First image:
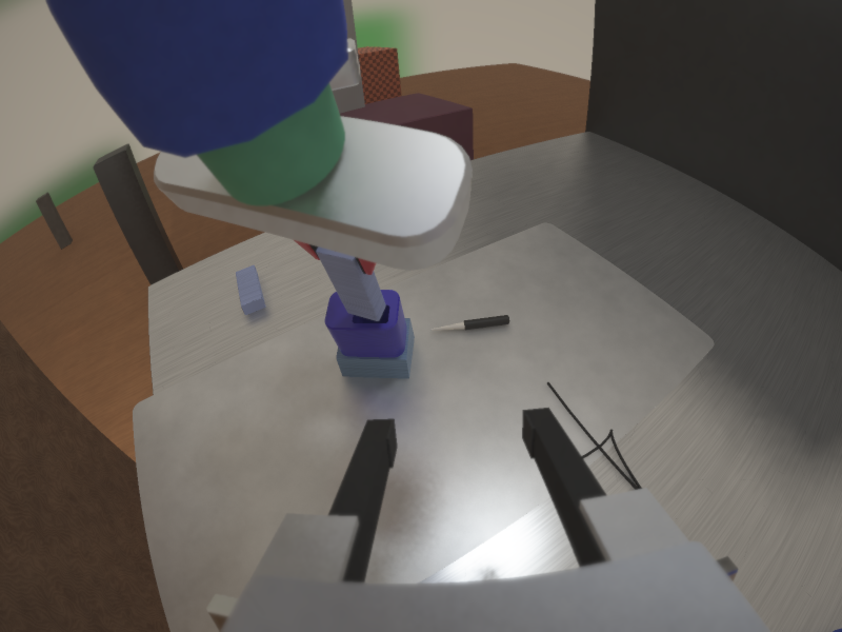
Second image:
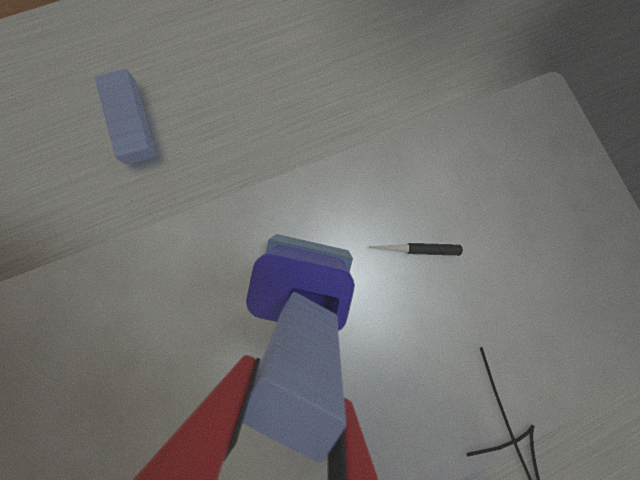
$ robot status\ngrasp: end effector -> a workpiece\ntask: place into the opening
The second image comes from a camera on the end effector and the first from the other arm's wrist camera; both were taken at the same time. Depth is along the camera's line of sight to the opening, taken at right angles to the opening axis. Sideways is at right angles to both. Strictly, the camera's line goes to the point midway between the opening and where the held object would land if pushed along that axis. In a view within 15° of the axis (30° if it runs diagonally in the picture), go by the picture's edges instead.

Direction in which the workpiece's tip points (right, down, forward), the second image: [0.03, -0.14, 0.99]
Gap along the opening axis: 10.4 mm
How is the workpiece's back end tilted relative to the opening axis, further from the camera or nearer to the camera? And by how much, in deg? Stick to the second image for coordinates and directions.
Further, 3°
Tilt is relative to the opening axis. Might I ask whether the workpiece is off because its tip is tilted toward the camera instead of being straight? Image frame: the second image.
Yes
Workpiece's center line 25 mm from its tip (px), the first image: [358, 291]
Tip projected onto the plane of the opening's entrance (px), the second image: [309, 309]
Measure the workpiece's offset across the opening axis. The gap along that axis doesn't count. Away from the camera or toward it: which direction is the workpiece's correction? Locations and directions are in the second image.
Toward the camera.
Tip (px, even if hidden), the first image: [366, 308]
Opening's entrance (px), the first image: [371, 314]
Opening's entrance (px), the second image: [312, 306]
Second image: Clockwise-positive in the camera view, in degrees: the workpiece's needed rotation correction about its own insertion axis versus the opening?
-17°
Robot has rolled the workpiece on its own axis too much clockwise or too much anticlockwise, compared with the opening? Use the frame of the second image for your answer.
clockwise
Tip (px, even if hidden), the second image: [308, 315]
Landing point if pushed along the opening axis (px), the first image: [369, 315]
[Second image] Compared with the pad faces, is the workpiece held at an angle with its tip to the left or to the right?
Right
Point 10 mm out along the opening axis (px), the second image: [311, 312]
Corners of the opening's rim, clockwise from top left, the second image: [290, 287], [340, 298], [333, 326], [284, 315]
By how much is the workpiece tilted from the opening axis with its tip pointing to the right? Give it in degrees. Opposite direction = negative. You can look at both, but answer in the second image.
1
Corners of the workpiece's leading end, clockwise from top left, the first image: [355, 296], [386, 305], [378, 321], [347, 312]
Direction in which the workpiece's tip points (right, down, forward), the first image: [0.10, 0.48, 0.87]
